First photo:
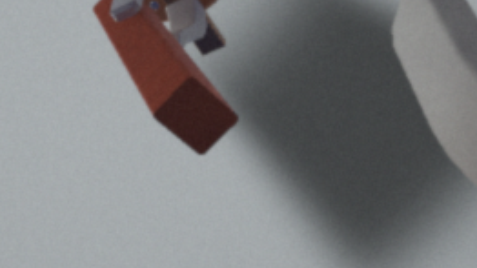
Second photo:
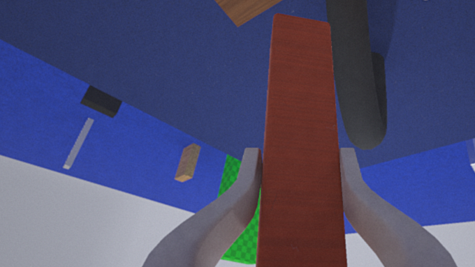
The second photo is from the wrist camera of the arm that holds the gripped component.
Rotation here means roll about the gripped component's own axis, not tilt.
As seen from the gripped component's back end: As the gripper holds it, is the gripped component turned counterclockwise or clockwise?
clockwise
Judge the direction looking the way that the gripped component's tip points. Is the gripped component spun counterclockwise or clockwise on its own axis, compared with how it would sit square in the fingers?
clockwise
